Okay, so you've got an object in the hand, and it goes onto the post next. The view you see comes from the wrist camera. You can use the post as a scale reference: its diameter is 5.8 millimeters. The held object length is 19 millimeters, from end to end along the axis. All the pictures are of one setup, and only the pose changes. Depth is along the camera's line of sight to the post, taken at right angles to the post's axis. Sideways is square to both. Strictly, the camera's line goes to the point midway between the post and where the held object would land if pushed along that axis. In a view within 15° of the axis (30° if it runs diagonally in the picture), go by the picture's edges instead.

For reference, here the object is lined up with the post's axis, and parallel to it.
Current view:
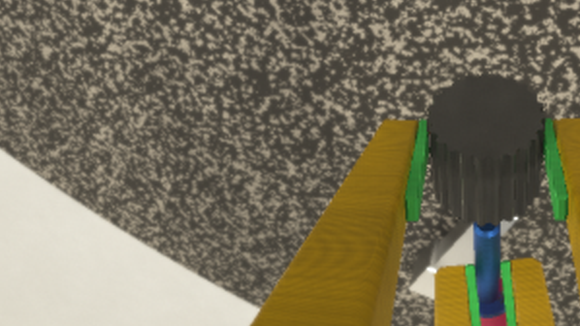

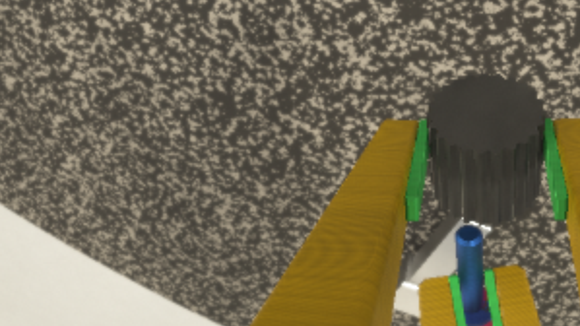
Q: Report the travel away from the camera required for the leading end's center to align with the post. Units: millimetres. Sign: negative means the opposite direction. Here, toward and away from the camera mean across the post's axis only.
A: -0.6

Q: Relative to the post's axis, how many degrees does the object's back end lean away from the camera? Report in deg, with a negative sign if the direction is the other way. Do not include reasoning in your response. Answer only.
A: 3

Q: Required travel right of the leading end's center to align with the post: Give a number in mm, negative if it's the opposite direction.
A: -3.7

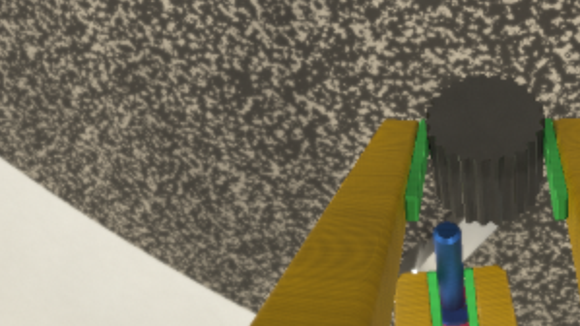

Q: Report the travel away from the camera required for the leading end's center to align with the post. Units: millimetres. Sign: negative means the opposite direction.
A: -3.9

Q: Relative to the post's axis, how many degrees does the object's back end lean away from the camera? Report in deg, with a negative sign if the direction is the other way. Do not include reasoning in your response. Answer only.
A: -1

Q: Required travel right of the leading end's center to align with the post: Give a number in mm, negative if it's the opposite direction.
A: -8.4

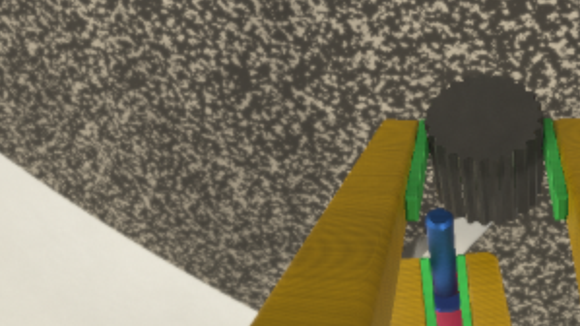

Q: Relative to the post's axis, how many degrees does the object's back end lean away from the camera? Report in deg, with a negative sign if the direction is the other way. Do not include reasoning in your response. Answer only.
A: -1

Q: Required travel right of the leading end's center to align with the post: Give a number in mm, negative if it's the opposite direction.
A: -10.3

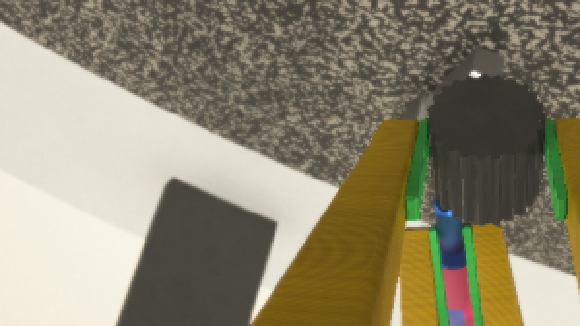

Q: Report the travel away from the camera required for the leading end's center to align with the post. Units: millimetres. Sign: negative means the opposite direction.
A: 1.3

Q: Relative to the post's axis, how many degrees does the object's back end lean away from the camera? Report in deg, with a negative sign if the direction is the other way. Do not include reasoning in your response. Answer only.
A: 16

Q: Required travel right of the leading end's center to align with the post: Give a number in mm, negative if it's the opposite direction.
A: -8.5

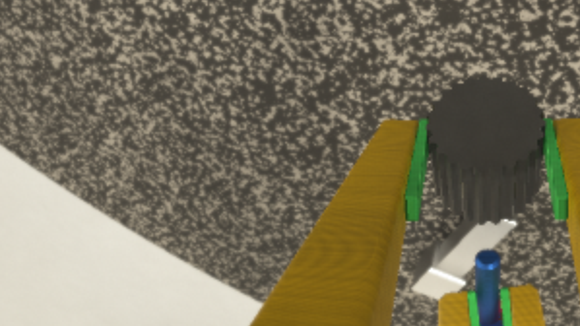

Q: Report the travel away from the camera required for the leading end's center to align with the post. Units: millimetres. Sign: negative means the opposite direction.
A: -0.1

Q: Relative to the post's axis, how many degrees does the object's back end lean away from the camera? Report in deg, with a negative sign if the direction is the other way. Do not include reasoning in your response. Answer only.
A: -6

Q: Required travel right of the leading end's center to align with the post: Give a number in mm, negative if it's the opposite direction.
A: 0.0

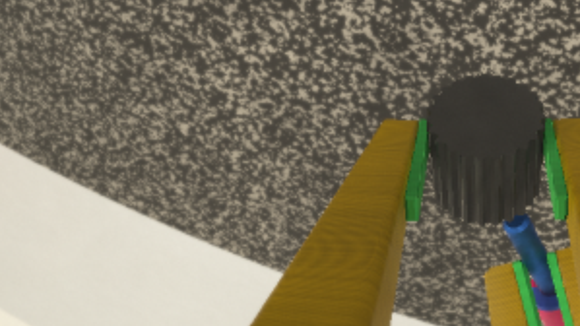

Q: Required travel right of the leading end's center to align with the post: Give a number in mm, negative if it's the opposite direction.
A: 1.4

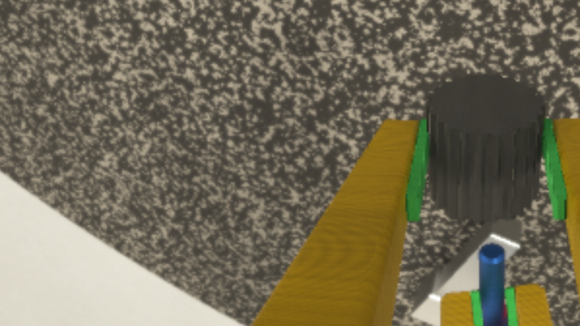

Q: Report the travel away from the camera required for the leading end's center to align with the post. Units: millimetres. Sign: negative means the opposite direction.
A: 1.6

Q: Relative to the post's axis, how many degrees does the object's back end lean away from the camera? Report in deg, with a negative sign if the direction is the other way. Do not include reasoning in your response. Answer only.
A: 12

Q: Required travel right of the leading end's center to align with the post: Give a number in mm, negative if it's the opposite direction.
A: 1.6
